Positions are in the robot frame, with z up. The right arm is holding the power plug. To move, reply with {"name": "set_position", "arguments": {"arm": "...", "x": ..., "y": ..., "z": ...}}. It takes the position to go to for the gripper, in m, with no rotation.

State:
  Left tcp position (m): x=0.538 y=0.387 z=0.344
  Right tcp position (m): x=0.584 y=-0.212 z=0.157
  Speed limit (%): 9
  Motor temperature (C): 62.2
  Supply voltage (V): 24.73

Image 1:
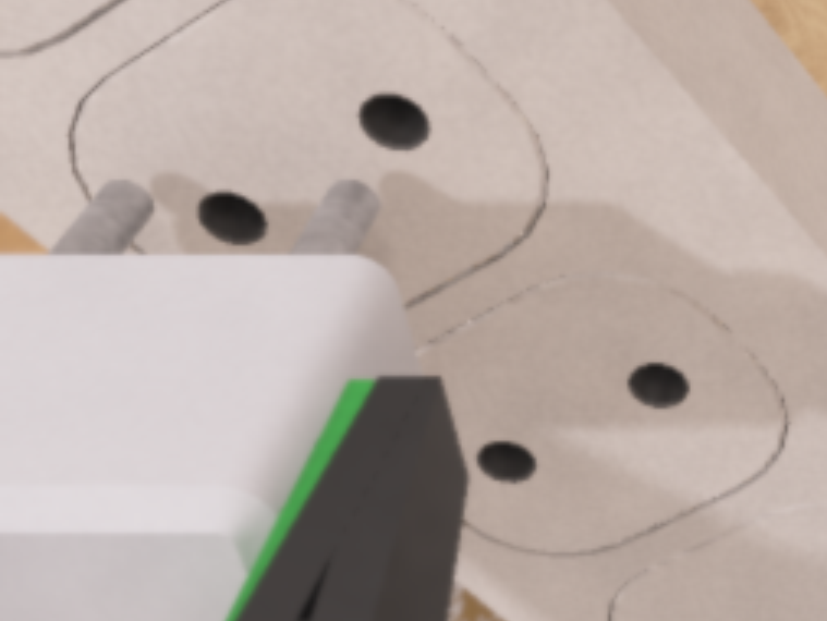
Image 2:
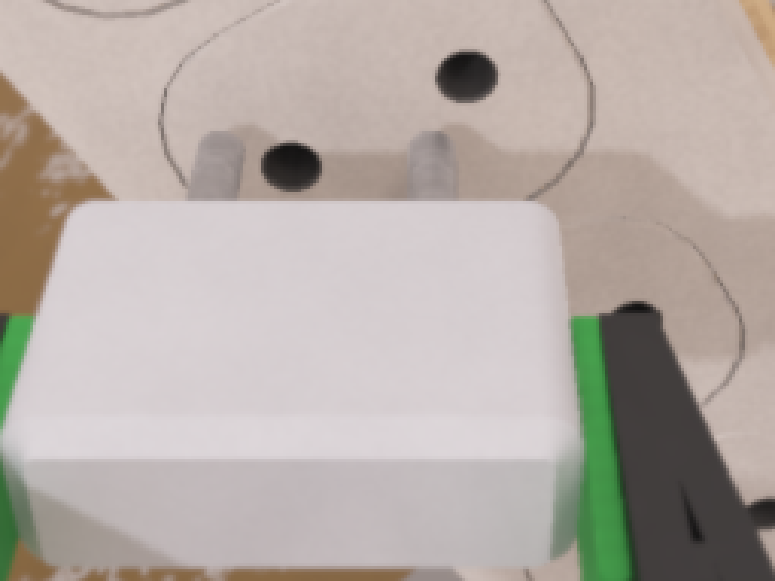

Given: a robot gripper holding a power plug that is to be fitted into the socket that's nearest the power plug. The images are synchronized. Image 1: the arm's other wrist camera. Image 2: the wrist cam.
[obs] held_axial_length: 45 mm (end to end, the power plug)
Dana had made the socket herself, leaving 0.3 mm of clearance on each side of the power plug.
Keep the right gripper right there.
{"name": "set_position", "arguments": {"arm": "right", "x": 0.584, "y": -0.212, "z": 0.157}}
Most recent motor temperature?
62.2 C
